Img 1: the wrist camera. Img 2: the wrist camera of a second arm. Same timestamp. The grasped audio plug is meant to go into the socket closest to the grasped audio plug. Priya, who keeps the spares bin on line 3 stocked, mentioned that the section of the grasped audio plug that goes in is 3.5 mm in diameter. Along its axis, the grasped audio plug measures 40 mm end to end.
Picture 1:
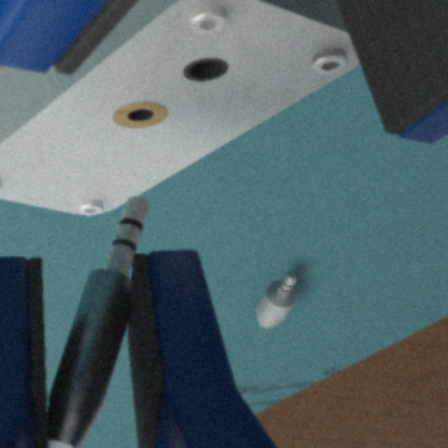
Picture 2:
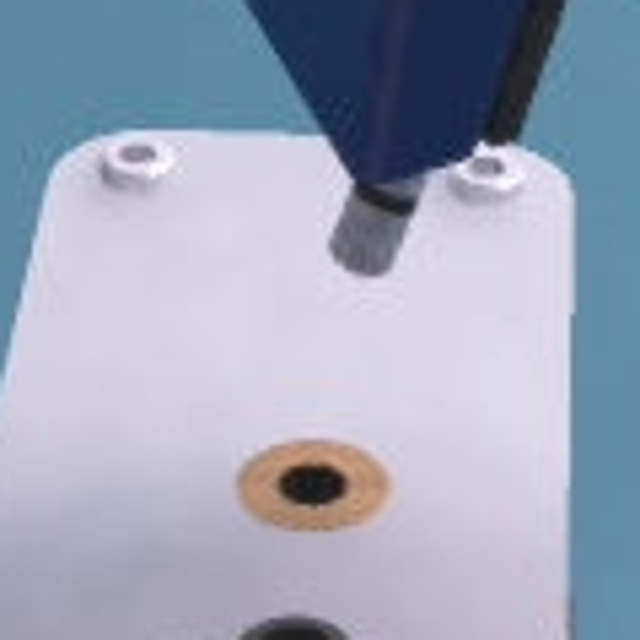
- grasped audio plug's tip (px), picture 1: (139, 200)
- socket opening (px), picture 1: (140, 115)
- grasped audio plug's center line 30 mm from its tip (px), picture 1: (81, 383)
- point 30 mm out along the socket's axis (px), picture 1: (152, 300)
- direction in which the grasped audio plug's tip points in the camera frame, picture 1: [0.32, -0.88, 0.35]
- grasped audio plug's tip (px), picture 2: (356, 264)
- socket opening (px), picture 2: (312, 485)
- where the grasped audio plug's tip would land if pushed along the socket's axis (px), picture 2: (358, 504)
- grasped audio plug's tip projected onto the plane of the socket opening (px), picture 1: (133, 106)
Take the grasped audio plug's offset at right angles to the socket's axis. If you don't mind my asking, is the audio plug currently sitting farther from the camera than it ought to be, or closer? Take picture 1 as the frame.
closer
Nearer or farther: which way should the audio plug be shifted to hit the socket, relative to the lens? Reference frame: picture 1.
Farther
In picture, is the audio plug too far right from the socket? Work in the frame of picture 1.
No
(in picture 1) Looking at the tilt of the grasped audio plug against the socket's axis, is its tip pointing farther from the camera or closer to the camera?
farther
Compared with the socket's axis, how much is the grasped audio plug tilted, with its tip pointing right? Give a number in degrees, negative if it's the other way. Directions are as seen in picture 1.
18.1
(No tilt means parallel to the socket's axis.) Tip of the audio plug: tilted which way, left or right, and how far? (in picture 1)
18.1° to the right
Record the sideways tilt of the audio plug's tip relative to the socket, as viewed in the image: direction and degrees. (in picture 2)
Left, 20.1°
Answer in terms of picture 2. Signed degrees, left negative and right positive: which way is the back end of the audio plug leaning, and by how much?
+20.1°
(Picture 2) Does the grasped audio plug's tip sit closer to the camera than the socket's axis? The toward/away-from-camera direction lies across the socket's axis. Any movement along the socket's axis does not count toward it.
yes
